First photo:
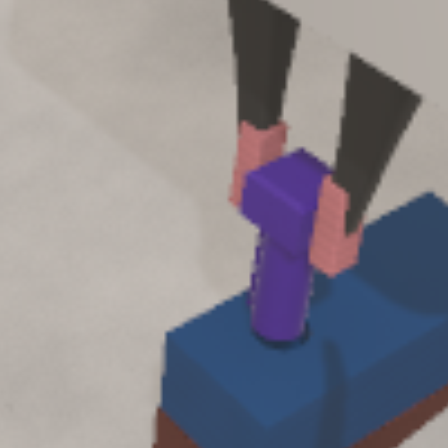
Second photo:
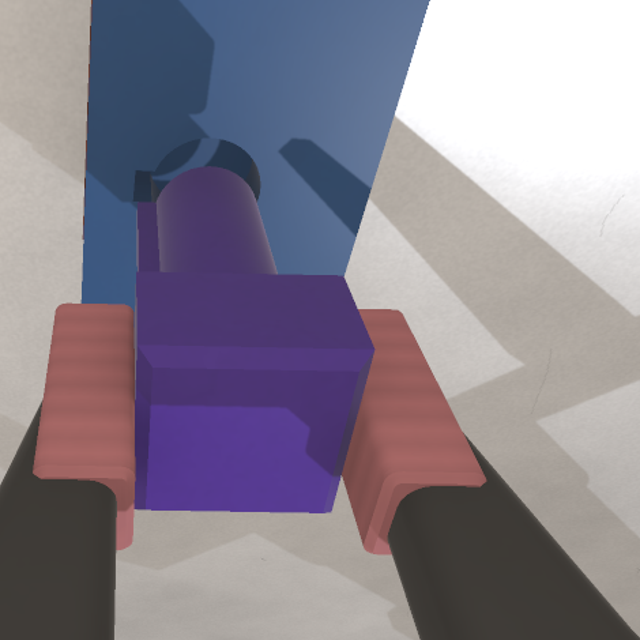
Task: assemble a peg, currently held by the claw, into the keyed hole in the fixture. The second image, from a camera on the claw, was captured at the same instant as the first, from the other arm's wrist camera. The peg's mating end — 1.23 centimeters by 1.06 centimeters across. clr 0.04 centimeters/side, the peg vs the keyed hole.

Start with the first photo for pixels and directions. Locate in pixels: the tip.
x=277, y=322
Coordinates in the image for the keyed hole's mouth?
x=281, y=329
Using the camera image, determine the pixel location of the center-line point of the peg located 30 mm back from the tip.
x=298, y=196
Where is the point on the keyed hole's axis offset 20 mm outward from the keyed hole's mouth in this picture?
x=290, y=251
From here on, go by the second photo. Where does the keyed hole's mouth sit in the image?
x=205, y=190
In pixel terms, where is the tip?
x=205, y=216
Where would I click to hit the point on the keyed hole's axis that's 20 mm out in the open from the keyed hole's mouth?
x=223, y=305
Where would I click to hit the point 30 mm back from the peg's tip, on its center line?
x=236, y=400
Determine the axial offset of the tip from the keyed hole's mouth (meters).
0.003 m
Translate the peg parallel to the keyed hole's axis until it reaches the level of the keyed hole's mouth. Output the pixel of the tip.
x=203, y=202
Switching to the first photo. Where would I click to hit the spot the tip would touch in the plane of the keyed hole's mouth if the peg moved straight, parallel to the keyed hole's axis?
x=275, y=332
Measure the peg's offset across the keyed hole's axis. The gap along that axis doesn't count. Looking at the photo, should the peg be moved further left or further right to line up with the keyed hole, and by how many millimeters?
Further right, 1 mm
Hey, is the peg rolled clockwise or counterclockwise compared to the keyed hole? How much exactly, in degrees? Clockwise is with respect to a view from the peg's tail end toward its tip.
Counterclockwise, 2.8°
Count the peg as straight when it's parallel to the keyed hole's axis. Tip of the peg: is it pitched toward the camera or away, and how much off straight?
Toward, 3.6°
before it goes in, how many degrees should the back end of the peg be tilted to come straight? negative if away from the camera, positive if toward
+3.6°
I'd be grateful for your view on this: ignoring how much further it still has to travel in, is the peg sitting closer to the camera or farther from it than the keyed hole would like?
closer
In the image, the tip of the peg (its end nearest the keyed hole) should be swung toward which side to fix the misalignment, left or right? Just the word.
right
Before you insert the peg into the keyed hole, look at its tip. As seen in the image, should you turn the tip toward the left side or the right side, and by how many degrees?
The right side, 2.5 degrees
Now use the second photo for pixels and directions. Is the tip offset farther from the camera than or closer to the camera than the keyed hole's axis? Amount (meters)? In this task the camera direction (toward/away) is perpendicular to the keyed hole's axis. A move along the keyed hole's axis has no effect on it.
Farther, 0.001 m
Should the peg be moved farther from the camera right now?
No
